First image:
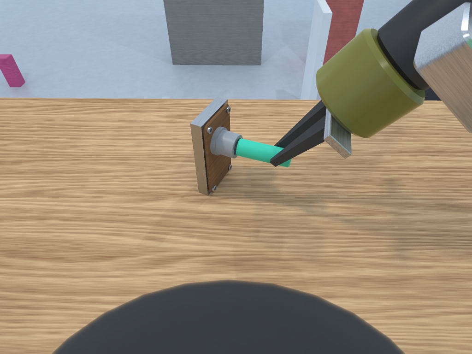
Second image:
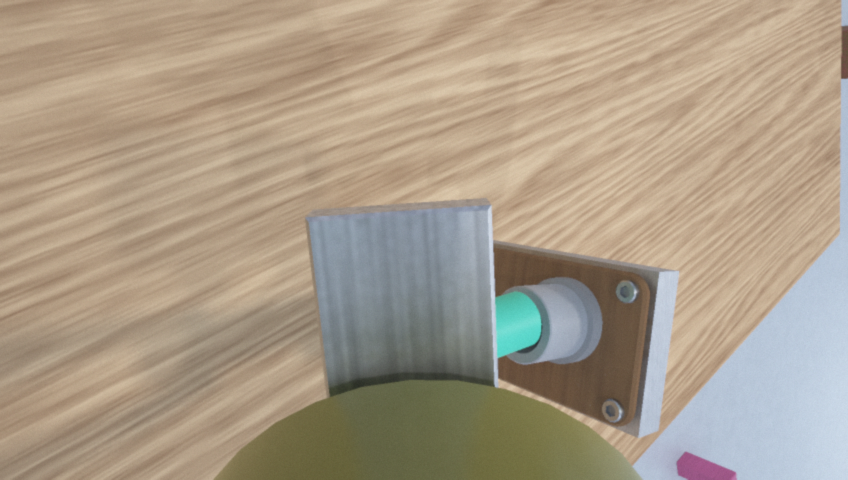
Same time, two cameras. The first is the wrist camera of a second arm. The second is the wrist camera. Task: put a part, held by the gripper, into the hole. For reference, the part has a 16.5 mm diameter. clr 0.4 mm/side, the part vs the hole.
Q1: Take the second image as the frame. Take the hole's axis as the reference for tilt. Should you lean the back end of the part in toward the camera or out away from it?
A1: toward

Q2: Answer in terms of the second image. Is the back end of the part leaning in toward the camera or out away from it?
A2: away

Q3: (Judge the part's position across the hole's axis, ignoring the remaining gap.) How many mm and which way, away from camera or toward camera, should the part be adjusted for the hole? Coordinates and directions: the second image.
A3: 3.8 mm away from the camera.

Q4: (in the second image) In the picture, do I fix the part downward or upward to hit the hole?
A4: Fix it downward in the picture.

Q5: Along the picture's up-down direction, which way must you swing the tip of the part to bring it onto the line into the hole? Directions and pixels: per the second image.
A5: Downward

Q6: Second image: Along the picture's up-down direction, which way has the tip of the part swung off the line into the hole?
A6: Upward
